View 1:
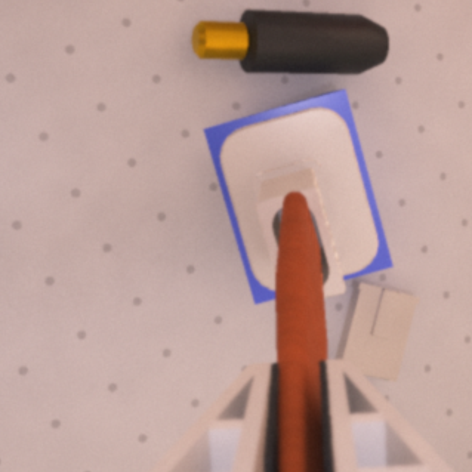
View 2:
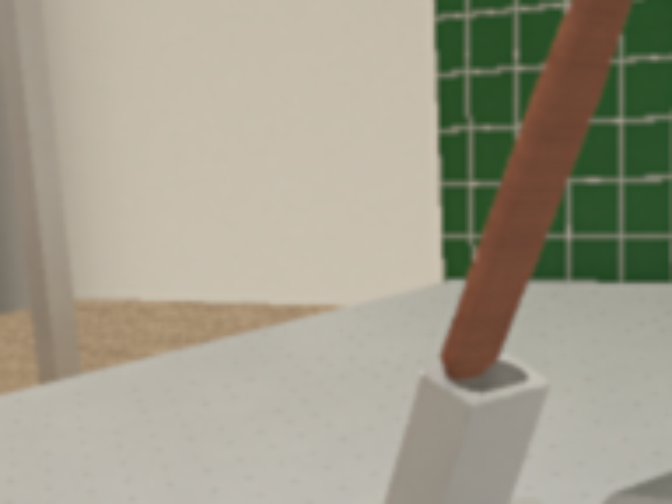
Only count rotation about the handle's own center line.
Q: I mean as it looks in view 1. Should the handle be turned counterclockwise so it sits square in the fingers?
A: No
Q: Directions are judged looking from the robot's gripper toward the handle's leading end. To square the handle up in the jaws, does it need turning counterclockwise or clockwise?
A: Clockwise
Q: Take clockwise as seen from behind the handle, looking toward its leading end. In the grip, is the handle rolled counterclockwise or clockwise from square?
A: Counterclockwise
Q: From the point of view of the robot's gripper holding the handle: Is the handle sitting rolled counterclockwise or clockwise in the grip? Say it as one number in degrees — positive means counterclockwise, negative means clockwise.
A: +12.7
